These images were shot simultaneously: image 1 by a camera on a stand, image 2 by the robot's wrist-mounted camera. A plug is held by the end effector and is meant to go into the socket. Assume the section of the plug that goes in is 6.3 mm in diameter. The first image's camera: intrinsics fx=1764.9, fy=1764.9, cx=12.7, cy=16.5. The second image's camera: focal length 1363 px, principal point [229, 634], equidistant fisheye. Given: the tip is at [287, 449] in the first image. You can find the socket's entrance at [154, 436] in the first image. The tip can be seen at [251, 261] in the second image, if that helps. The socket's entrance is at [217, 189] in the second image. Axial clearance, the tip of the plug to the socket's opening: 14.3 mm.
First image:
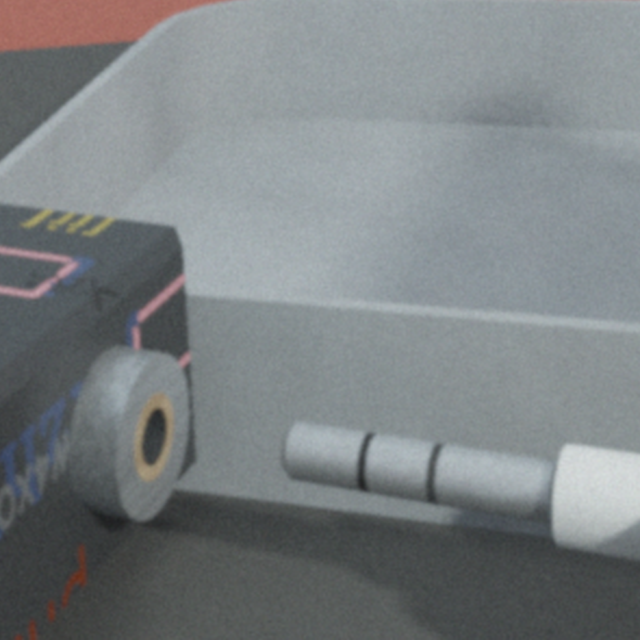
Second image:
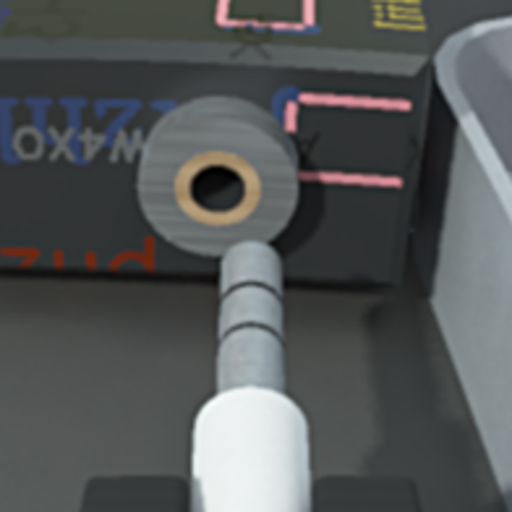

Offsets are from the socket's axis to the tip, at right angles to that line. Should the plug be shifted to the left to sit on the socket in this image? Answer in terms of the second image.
Yes
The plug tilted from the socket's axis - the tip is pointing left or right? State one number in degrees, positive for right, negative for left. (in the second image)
-1.6
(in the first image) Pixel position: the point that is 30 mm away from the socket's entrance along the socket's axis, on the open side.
[412, 488]
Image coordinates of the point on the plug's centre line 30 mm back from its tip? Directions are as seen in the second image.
[251, 433]
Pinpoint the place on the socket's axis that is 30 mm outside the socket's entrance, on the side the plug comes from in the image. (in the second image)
[202, 335]
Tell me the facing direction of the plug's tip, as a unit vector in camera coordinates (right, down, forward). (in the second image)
[0.01, -0.73, 0.68]
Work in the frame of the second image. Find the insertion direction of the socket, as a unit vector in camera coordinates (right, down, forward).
[0.04, -0.74, 0.67]
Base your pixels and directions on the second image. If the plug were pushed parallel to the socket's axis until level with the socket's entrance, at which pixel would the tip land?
[254, 197]
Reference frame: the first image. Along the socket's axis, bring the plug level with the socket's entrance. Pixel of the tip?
[171, 426]
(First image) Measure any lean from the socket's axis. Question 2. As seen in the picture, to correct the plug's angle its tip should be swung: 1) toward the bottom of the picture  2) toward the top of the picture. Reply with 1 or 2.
2
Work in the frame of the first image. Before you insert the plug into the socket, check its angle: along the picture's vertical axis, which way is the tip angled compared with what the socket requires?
Down
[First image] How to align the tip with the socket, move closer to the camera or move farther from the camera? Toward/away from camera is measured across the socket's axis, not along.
Closer
